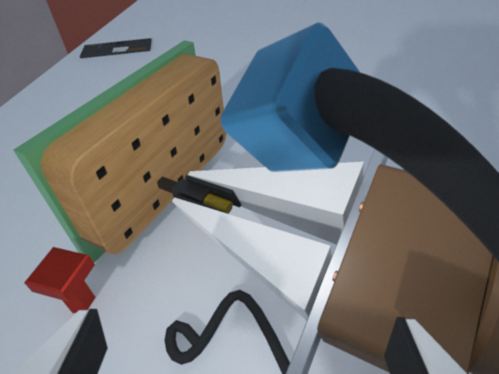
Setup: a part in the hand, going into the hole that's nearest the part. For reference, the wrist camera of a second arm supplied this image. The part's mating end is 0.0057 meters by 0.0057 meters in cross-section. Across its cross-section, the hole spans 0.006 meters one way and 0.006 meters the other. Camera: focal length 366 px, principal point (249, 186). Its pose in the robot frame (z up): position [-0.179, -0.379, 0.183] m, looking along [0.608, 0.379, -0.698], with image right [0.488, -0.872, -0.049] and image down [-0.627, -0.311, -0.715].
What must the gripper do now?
It's lined up and straight, so slide it straight in.
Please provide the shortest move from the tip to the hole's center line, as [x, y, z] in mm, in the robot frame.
[0.0, 0.0, 0.1]
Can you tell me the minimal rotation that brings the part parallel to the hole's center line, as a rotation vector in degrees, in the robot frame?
[0, 0, 0]
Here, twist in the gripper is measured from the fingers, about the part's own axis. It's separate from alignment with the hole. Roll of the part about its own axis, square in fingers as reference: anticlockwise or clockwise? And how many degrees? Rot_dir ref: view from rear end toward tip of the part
Can't tell exactly from this view: probably between 34° clockwise and 5° anticlockwise. A closer look or another angle would help.
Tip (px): (160, 182)
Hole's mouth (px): (147, 176)
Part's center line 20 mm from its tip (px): (188, 192)
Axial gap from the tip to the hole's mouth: 10.3 mm
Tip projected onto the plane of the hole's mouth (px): (147, 176)
